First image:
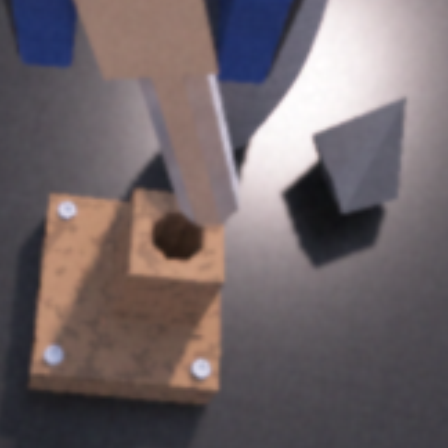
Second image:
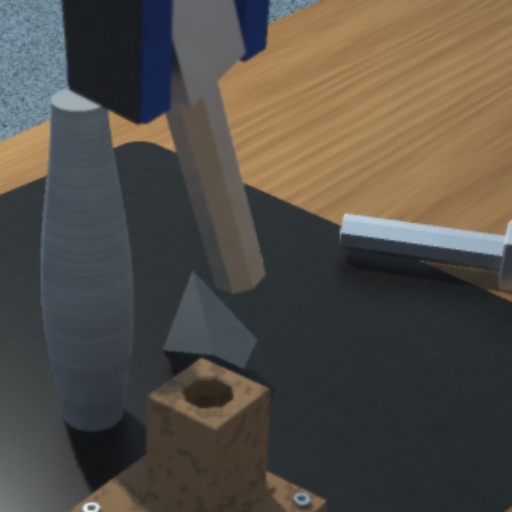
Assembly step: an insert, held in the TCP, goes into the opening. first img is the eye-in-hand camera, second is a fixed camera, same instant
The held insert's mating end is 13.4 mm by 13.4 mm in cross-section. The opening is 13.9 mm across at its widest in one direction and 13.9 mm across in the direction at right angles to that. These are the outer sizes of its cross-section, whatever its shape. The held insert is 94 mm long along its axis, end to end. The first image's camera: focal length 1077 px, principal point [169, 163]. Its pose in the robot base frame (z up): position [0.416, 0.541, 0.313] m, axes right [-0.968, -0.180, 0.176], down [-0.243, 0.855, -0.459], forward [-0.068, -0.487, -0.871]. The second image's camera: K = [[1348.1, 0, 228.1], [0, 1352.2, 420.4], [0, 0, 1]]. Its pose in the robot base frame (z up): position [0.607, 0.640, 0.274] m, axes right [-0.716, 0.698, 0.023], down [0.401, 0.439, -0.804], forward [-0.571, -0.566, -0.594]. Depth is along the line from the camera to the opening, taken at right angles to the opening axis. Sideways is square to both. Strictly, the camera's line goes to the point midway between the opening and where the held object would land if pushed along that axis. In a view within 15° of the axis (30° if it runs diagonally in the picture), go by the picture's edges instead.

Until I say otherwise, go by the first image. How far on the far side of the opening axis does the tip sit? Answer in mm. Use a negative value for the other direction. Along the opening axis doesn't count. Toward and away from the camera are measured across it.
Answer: -9

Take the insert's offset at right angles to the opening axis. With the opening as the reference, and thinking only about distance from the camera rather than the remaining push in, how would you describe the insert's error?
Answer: Closer to the camera than the target

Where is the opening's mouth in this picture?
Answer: [178, 235]

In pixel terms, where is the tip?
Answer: [210, 200]

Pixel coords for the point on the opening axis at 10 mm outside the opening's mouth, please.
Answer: [185, 220]

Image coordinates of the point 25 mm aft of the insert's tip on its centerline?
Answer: [195, 146]

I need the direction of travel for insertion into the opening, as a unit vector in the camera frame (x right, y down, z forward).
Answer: [-0.18, 0.46, 0.87]

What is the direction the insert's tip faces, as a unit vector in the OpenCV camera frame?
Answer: [0.16, 0.49, 0.86]

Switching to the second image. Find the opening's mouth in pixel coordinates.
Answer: [208, 391]

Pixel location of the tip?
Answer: [239, 274]

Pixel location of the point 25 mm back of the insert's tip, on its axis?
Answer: [220, 204]

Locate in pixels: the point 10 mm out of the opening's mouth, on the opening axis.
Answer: [209, 362]

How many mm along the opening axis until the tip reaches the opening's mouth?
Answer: 42 mm

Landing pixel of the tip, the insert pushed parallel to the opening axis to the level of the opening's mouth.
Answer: [235, 404]

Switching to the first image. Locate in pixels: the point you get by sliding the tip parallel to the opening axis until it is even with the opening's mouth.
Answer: [177, 268]

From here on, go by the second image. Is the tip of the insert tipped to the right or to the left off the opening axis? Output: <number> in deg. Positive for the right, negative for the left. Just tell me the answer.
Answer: 12.5

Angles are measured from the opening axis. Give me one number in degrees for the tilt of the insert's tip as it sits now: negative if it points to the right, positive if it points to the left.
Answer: -12.5°

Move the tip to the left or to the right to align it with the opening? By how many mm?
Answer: left, 8 mm
